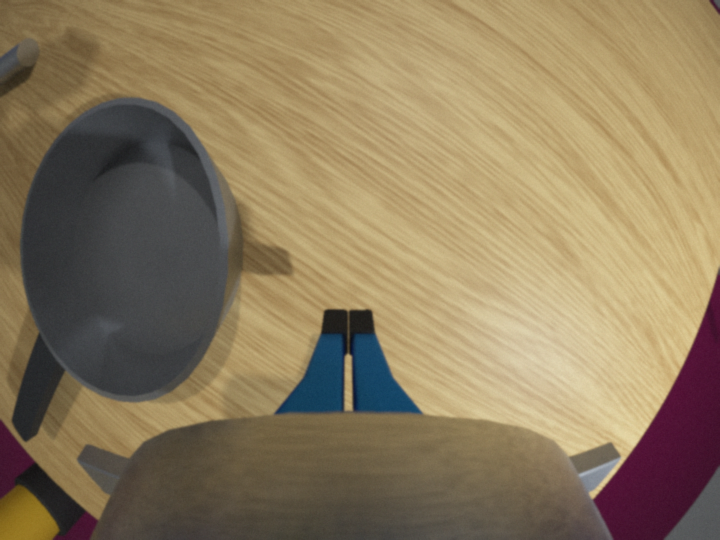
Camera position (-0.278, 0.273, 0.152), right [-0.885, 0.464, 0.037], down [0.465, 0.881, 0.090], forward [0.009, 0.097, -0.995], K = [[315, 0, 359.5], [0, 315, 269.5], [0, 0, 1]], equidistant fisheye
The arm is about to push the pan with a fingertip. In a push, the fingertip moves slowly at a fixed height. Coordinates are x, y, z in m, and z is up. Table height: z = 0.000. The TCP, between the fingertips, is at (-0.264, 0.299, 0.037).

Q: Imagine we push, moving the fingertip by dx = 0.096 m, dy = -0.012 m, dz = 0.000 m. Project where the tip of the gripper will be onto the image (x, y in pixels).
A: (153, 385)

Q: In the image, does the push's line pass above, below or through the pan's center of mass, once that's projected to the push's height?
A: Below it

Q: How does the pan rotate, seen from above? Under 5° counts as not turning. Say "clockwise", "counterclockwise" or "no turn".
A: clockwise

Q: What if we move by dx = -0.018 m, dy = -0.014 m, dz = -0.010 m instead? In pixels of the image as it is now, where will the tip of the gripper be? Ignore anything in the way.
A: (372, 263)

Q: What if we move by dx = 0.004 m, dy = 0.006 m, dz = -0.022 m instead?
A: (347, 323)

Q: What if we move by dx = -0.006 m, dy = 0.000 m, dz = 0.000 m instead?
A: (362, 313)

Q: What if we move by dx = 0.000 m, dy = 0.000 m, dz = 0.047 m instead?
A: (348, 372)
